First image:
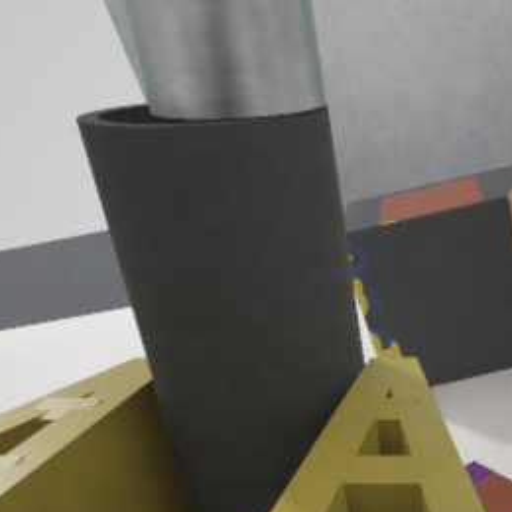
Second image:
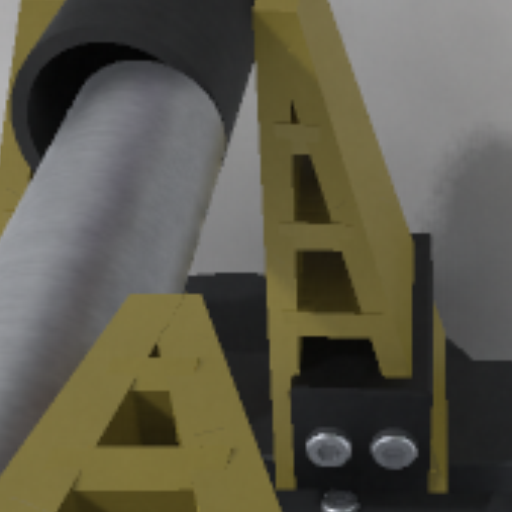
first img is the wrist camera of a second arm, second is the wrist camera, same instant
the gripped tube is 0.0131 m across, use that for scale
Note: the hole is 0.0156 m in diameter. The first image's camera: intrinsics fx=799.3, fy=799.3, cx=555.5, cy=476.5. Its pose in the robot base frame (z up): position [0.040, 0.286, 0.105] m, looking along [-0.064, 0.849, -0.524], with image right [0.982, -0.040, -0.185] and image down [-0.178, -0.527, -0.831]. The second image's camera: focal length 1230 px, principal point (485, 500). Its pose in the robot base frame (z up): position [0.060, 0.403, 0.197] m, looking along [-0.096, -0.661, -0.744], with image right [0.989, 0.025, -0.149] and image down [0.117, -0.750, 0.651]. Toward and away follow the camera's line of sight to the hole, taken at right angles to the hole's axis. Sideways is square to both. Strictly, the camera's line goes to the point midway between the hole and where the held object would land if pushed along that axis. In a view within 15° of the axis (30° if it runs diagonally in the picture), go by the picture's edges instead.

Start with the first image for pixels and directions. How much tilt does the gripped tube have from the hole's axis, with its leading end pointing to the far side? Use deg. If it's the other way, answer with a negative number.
+1

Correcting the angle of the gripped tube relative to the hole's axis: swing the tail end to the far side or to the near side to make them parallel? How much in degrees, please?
far side, 1 degree

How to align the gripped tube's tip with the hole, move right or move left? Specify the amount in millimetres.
left, 2.5 mm
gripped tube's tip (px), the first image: (241, 106)
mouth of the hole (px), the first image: (207, 110)
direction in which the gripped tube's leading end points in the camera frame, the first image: [0.01, 0.85, 0.53]
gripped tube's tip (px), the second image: (149, 133)
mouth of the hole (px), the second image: (118, 130)
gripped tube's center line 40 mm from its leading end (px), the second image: (34, 412)
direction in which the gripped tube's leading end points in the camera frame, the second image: [-0.02, -0.66, 0.75]
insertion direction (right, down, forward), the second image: [-0.03, -0.65, 0.76]
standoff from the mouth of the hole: 0.3 mm
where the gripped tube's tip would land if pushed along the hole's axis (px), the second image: (150, 132)
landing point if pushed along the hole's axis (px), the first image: (242, 109)
